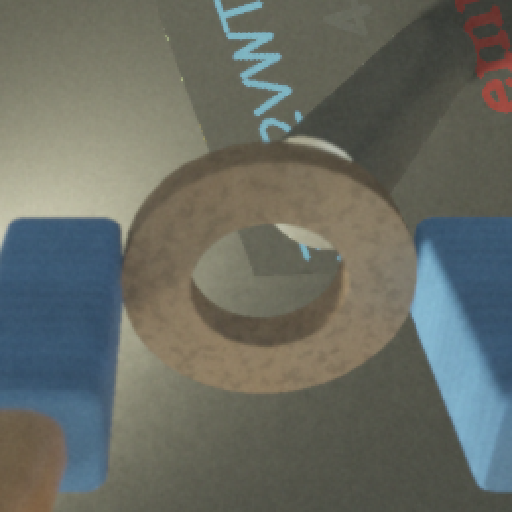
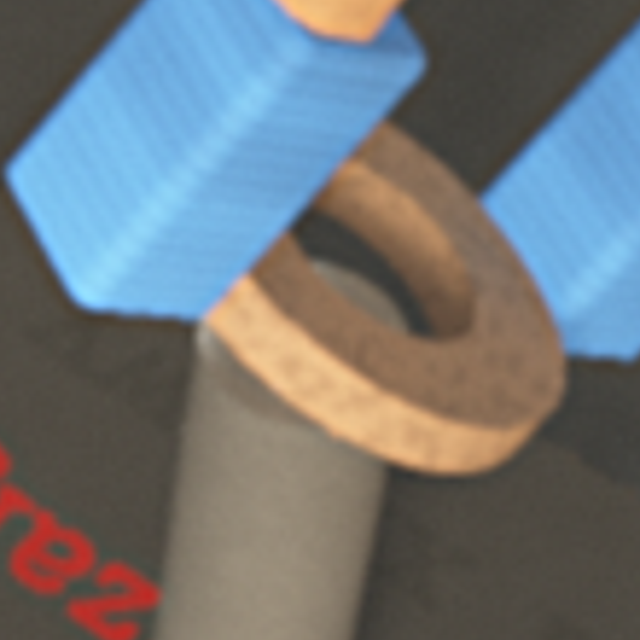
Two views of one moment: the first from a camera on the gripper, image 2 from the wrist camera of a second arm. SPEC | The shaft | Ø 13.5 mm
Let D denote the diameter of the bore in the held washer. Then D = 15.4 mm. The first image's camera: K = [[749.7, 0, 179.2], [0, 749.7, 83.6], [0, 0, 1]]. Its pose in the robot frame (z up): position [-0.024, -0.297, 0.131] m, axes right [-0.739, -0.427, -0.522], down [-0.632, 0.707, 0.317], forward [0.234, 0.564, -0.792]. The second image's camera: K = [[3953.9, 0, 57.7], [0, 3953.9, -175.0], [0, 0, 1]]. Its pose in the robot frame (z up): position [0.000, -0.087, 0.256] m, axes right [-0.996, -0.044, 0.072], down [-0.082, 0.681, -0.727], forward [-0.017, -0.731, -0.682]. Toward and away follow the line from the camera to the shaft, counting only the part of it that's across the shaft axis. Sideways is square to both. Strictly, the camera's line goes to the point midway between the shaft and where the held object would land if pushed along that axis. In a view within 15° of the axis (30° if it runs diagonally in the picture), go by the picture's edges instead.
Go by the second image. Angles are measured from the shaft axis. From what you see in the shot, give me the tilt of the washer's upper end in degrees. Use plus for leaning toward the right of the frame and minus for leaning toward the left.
27°
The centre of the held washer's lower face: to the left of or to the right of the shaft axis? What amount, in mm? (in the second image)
Right, 1.3 mm
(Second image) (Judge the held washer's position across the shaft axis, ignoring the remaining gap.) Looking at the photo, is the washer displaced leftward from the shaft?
No
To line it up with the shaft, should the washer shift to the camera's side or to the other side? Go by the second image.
the other side
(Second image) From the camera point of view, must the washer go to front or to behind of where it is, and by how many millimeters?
To behind, 3.3 mm
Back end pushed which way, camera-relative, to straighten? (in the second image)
Toward the camera.
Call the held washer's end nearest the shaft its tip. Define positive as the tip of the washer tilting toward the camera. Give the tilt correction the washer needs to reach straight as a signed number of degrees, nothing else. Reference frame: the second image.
-17
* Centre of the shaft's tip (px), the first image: (311, 194)
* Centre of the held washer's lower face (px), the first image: (264, 260)
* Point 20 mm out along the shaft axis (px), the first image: (225, 291)
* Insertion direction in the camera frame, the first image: [0.52, -0.32, 0.79]
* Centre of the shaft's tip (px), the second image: (305, 342)
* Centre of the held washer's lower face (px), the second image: (335, 289)
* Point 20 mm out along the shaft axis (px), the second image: (343, 129)
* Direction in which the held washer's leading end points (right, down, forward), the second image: [-0.56, 0.71, 0.43]
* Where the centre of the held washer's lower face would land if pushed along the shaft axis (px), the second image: (317, 386)
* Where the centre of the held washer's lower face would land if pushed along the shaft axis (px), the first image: (300, 218)
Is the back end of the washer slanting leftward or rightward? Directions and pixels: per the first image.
It slants rightward.
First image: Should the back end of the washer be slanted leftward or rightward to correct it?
It should be slanted leftward.
